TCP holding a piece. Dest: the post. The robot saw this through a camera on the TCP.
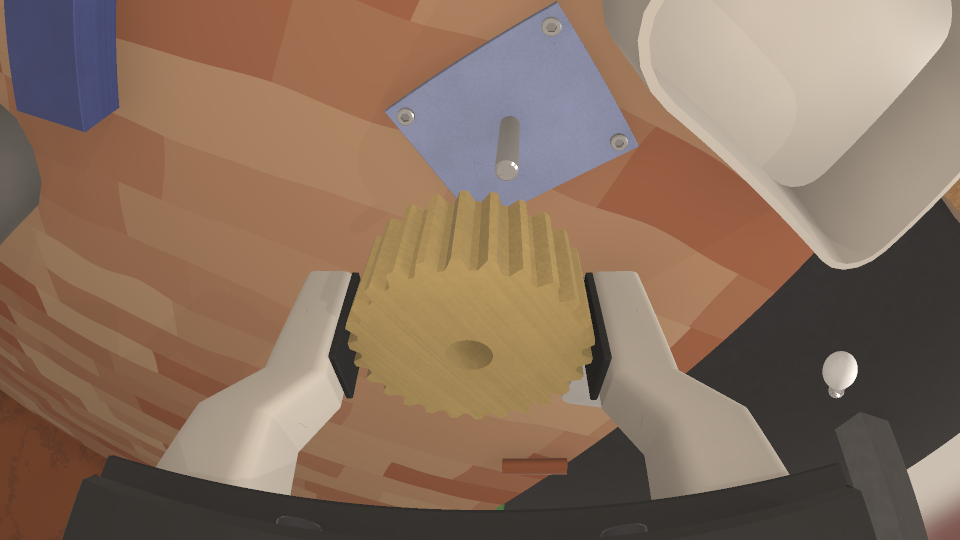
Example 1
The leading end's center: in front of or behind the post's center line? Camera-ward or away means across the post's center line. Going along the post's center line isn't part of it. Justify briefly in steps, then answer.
Leading end at (473, 283), post at (506, 172)
Gap along the axis ≈ 43.2 mm
Pushed straight on, it lands at (488, 173)
Its miss has a component of 3.6 px away from the viewer
Scale that way ≈ 3.17 px/mm
Offset = 3.6 / 3.17 = 1.1 mm
Final answer: behind

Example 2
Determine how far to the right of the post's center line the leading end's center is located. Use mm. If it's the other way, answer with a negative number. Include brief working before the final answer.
Leading end at (473, 283), post at (506, 172)
Gap along the axis ≈ 43.2 mm
Pushed straight on, it lands at (488, 173)
Its miss has a component of 17.3 px to the left
Scale that way ≈ 3.68 px/mm
Offset = 17.3 / 3.68 = 4.7 mm
Final answer: -4.7

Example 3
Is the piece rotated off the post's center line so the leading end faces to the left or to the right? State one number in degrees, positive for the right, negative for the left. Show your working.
Leading end at (473, 283)
10 mm back along its center line: (471, 320)
If it were straight, that would be at (468, 321)
The difference has a component of 2.4 px to the right
At about 5.47 px/mm, that's 2.4 / 5.47 = 0.4 mm
Its rear end leans asin(0.4 / 10) = 2° that way, so its leading end points to the left
Final answer: -2
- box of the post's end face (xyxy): [497, 163, 515, 180]
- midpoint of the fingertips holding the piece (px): (472, 295)
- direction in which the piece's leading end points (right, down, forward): [0.03, -0.64, 0.77]
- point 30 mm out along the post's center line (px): (501, 240)
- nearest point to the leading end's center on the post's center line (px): (498, 281)
